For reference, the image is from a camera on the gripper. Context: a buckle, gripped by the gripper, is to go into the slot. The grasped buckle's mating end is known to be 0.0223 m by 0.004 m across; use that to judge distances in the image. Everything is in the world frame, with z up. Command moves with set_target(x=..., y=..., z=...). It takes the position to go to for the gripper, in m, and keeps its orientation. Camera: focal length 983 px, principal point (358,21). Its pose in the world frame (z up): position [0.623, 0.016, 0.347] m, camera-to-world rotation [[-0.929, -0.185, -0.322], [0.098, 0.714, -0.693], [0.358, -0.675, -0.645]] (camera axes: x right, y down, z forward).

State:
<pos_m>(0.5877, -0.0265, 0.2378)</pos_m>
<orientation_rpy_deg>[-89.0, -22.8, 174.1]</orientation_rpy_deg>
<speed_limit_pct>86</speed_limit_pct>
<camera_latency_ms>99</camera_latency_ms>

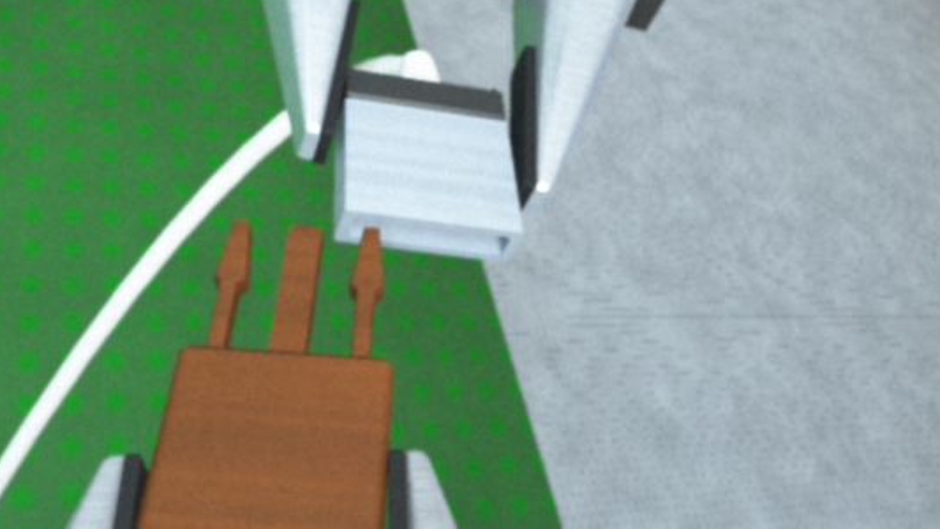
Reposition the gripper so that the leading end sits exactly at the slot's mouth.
set_target(x=0.5705, y=-0.0263, z=0.2407)
